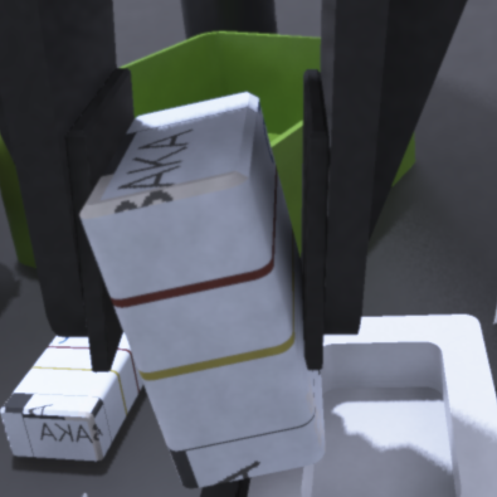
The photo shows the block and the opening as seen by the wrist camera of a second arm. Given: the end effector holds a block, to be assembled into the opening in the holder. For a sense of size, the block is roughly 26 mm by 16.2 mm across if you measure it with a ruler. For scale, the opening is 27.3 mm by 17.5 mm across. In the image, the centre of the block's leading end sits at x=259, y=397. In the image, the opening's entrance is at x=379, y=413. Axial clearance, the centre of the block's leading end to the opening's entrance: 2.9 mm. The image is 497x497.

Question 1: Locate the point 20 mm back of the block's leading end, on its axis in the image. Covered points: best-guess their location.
x=216, y=261
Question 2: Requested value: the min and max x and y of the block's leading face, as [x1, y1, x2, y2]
[190, 326, 319, 489]
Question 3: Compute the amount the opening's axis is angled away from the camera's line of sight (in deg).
47°
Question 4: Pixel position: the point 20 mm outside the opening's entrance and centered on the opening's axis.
x=370, y=275
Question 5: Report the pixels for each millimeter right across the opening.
8.1
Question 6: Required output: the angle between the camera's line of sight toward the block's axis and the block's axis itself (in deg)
51°
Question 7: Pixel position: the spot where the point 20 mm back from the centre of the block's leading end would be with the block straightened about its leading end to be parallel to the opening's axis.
x=239, y=258
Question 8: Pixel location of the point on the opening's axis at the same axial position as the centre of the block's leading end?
x=378, y=395
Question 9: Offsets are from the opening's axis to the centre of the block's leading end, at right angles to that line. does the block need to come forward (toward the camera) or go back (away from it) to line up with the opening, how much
forward, 1.9 mm
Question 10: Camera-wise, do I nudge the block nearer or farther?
nearer
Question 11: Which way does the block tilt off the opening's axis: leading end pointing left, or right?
right
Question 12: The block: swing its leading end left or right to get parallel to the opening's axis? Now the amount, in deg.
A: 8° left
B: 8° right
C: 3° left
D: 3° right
A
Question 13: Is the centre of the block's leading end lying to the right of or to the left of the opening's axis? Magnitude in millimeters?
left, 14.6 mm
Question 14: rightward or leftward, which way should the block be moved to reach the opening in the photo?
rightward
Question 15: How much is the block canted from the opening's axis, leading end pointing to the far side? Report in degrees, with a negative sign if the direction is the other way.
-1
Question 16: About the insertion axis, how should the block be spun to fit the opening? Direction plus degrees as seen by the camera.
CW 6°
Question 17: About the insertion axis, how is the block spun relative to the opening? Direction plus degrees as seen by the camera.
CCW 6°
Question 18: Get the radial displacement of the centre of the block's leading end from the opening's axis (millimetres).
14.8 mm
